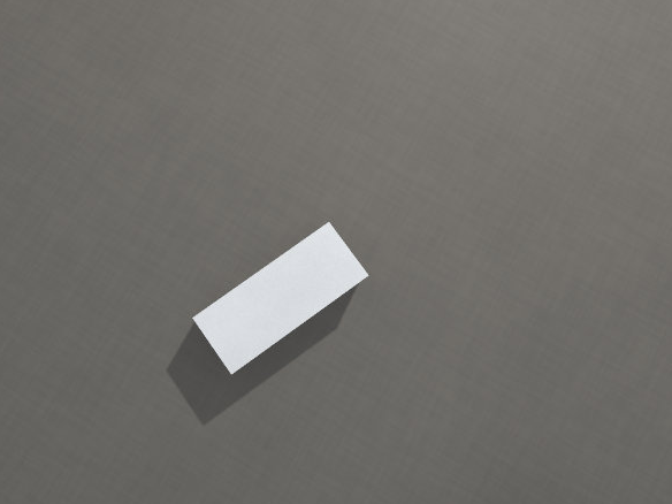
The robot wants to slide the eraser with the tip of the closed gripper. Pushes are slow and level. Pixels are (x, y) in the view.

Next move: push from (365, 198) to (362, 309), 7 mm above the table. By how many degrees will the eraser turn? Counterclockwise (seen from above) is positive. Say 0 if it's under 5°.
-28

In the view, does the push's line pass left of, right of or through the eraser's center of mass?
Right of it

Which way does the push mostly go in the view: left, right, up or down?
down
